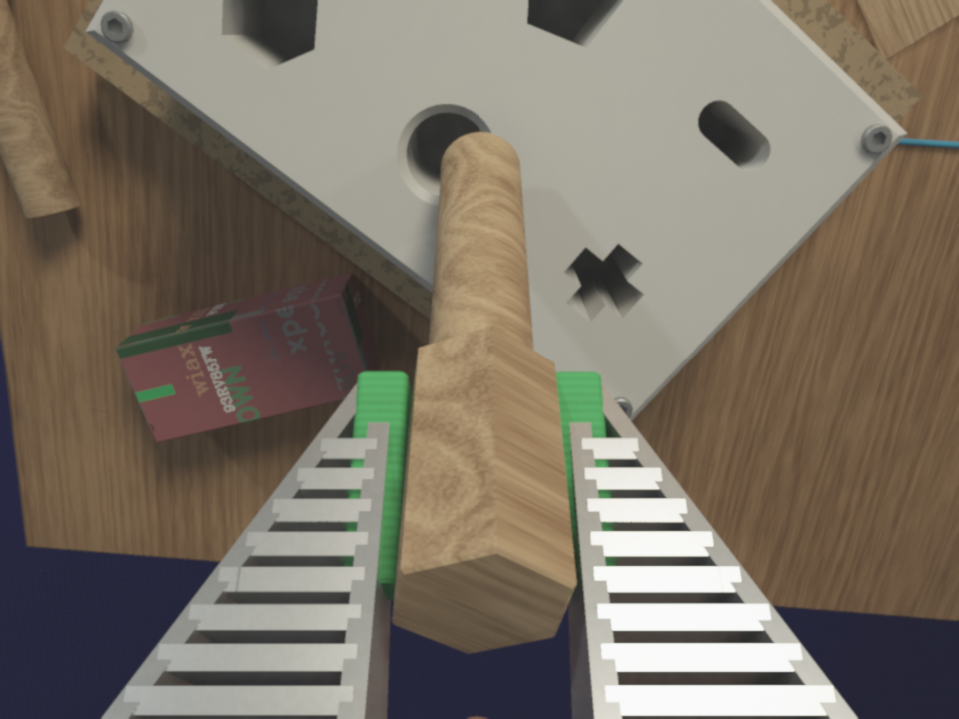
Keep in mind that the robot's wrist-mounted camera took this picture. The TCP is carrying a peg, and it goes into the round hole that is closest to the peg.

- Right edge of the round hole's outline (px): [488, 156]
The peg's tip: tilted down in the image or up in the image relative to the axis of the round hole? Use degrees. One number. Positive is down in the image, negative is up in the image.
-21.1
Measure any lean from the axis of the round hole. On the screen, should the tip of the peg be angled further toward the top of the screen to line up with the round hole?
No
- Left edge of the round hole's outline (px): [405, 156]
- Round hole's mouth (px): [447, 156]
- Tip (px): [480, 168]
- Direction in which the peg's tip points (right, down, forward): [0.00, -0.68, 0.74]
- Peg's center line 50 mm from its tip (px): [481, 321]
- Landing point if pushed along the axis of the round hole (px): [480, 165]
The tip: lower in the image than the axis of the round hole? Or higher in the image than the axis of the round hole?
Lower
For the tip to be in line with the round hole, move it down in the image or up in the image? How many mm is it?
Up, 2.0 mm
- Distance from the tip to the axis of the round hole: 7.5 mm
